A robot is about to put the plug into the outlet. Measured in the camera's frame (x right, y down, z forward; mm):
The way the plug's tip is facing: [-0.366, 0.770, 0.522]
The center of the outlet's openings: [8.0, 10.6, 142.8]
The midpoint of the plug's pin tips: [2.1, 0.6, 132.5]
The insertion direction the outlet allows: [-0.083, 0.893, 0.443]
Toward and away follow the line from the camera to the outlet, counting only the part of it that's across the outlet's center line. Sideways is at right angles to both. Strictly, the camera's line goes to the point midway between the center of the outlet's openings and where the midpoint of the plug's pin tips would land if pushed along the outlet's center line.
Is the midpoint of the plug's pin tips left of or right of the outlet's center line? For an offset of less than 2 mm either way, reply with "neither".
Left
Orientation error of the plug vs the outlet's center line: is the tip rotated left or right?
Left
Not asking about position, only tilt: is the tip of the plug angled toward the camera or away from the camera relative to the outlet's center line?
Away
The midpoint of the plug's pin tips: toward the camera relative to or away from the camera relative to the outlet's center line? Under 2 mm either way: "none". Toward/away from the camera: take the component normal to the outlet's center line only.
Toward
